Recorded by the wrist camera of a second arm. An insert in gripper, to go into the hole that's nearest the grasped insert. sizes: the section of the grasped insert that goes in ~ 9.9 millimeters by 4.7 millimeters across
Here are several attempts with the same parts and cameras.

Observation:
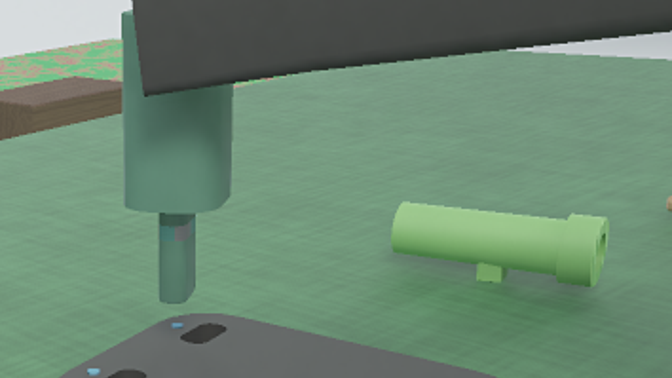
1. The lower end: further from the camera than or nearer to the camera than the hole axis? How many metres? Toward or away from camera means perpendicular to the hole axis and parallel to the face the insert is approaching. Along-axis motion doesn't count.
nearer, 0.0023 m
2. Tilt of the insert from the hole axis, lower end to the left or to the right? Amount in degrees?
right, 1°
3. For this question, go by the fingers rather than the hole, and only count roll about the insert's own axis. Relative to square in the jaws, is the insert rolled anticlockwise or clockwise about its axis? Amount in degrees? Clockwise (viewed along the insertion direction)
clockwise, 11°
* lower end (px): (177, 295)

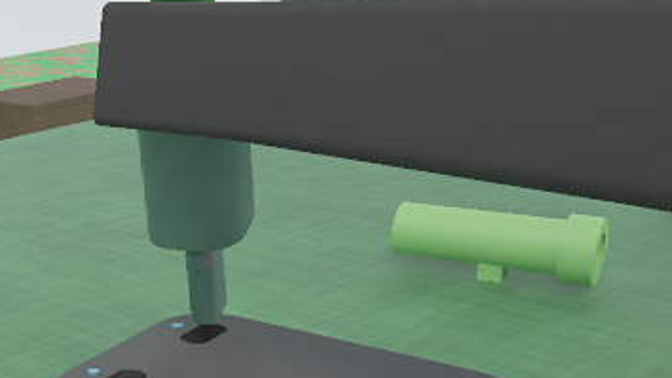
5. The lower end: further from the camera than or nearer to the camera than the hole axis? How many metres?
further, 0.0037 m
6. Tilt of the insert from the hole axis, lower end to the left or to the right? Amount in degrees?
right, 5°
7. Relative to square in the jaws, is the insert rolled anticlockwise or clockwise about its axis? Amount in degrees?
anticlockwise, 16°
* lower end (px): (209, 311)

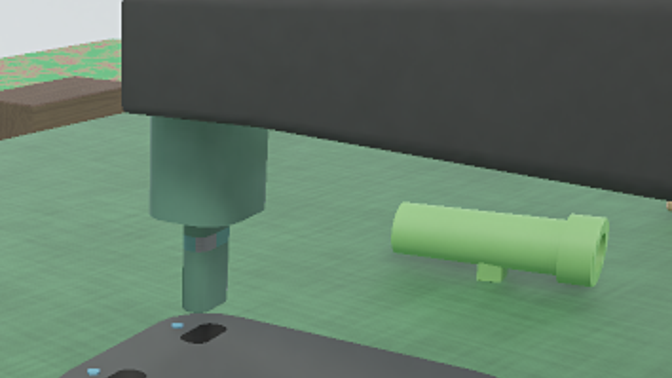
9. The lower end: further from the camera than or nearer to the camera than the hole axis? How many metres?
0.0000 m
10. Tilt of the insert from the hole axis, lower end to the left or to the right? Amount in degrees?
0°
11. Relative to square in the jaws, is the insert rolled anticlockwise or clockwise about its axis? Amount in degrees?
0°
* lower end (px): (204, 304)

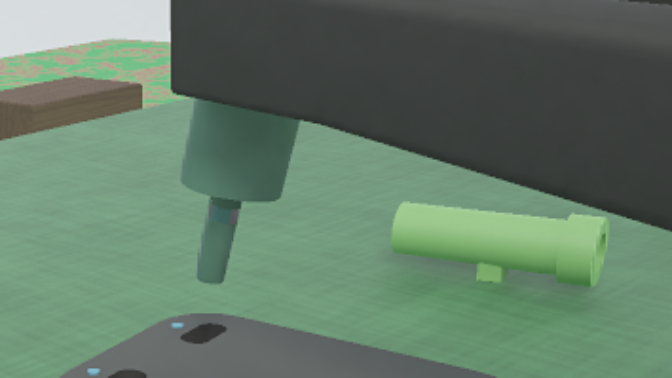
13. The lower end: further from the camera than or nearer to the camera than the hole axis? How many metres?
nearer, 0.0021 m
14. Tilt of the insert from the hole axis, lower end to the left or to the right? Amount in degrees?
left, 10°
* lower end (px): (209, 271)

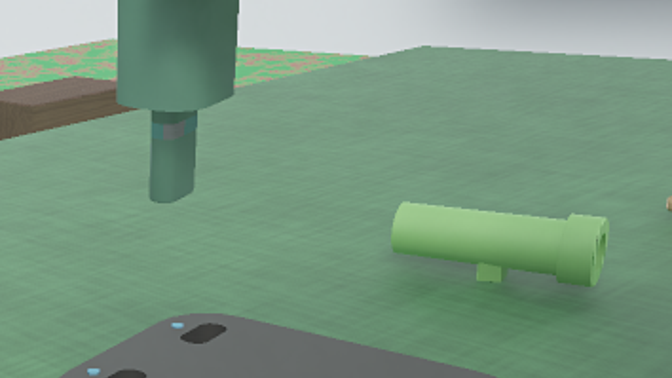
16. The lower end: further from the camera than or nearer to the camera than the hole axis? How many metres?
further, 0.0014 m
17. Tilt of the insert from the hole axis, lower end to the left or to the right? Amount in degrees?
left, 1°
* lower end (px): (171, 195)

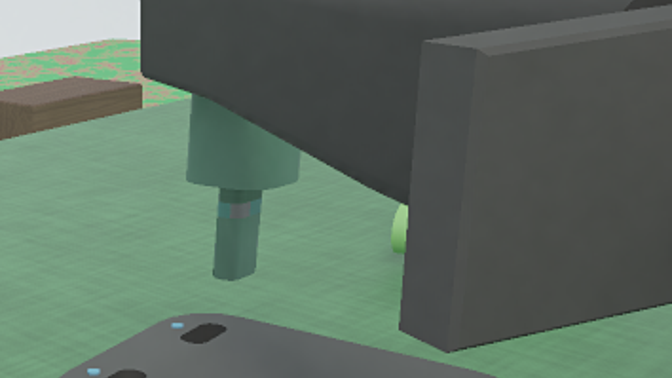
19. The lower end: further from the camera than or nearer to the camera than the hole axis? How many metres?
further, 0.0067 m
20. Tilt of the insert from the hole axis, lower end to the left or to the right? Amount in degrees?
left, 2°
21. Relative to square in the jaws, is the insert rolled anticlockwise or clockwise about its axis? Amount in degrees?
anticlockwise, 30°
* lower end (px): (234, 274)

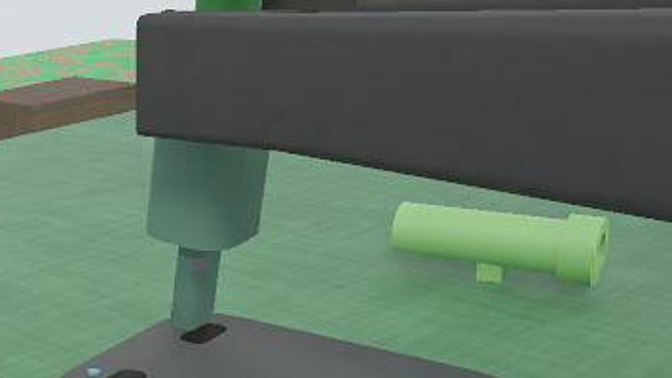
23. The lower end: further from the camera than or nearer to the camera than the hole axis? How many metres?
further, 0.0013 m
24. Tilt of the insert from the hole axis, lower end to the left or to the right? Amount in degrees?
left, 5°
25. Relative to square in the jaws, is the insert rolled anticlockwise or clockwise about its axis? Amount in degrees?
0°
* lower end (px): (191, 320)

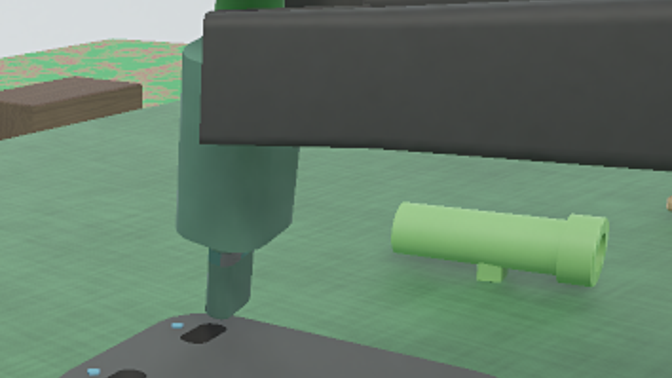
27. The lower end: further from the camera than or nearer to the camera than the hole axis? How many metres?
further, 0.0048 m
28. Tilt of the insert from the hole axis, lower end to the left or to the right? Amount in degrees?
left, 2°
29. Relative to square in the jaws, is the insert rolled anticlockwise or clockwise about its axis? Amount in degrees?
clockwise, 27°
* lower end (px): (227, 305)
